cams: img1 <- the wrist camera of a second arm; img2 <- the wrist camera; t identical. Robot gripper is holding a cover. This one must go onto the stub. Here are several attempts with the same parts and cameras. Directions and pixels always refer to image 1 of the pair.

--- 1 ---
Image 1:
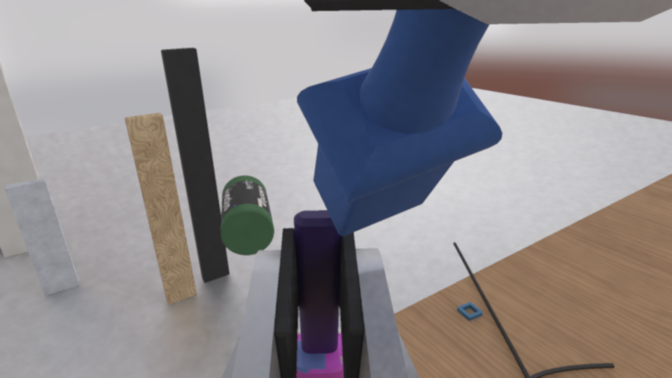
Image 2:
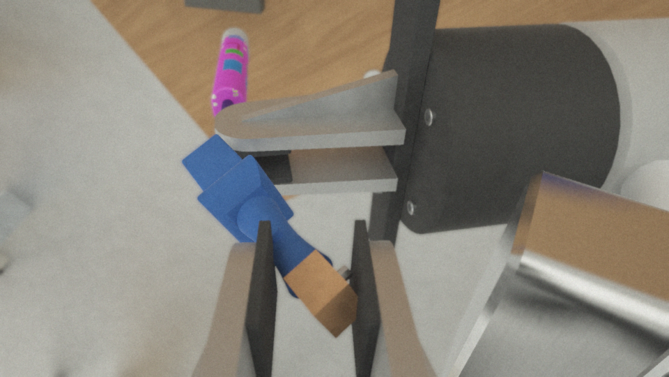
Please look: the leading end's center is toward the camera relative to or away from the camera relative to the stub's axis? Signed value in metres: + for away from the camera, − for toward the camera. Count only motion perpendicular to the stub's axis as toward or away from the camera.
+0.0004
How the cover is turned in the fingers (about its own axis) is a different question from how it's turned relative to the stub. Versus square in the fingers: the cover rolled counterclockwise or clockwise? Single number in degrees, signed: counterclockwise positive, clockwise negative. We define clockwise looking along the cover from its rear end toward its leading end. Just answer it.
+26
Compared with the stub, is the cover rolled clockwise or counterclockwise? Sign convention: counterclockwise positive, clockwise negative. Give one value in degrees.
+24
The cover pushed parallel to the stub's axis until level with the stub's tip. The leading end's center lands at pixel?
(366, 214)

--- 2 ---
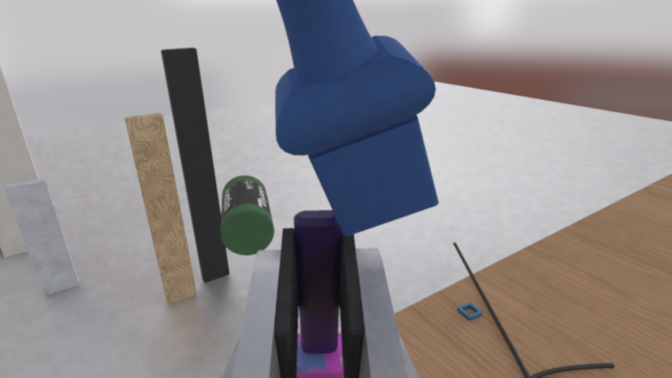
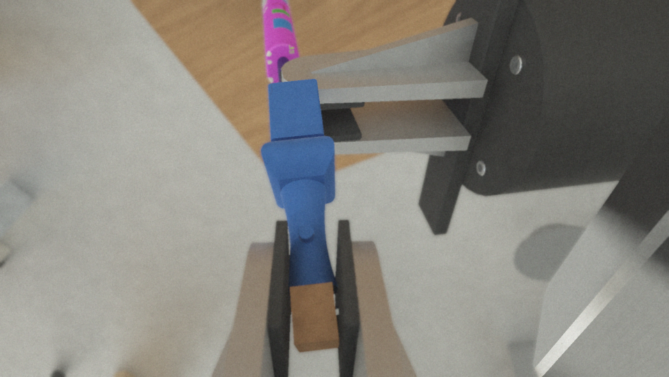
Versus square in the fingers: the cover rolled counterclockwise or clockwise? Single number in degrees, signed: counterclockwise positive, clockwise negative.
+3
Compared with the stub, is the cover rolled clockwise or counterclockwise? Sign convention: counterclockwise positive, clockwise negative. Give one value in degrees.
+5
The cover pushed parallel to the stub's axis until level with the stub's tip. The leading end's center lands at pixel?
(382, 217)

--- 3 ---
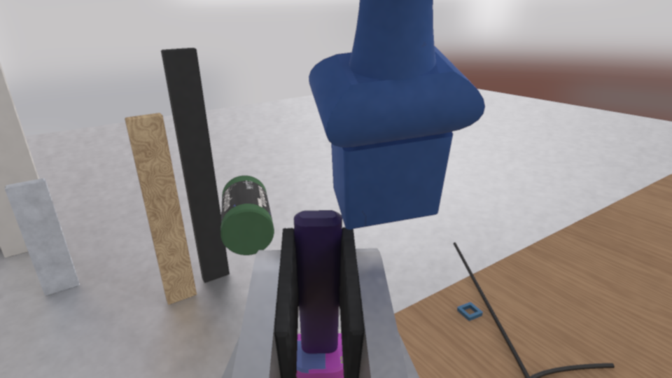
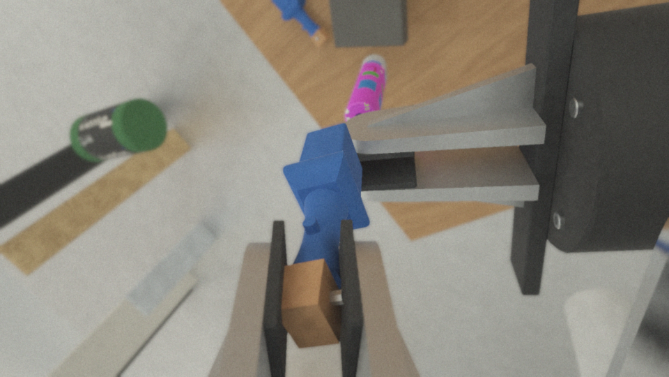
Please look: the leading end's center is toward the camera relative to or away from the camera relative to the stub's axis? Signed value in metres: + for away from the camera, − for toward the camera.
+0.0018
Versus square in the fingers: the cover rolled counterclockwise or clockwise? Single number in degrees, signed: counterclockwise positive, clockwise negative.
+21
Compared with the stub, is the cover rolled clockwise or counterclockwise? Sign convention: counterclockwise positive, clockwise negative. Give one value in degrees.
+9
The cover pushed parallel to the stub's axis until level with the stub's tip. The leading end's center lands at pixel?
(382, 210)
